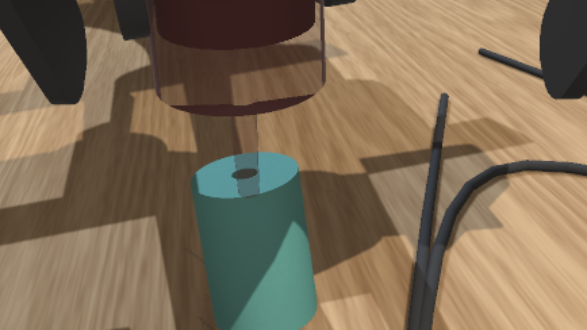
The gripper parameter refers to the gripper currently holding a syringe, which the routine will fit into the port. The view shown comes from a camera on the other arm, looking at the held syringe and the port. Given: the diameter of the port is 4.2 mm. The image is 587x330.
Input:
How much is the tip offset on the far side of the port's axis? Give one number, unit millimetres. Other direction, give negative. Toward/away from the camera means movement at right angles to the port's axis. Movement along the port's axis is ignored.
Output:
-10.9
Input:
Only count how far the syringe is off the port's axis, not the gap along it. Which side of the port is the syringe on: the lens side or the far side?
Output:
the lens side
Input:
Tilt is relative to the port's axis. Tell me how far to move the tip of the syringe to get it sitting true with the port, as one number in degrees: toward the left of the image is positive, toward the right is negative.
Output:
-4°
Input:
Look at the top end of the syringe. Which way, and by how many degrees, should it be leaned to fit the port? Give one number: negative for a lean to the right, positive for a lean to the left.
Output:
+4°
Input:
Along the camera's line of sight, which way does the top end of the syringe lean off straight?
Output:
Toward the camera
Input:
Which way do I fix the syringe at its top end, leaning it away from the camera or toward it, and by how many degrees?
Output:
Away from the camera, 6°
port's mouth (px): (244, 173)
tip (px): (248, 192)
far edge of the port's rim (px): (243, 168)
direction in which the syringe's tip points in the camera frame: [0.05, 0.93, 0.36]
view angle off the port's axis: 67°
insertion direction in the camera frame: [0.13, 0.95, 0.27]
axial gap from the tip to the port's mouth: 1.6 mm
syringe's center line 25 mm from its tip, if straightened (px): (222, 27)
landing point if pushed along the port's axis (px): (250, 202)
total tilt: 7°
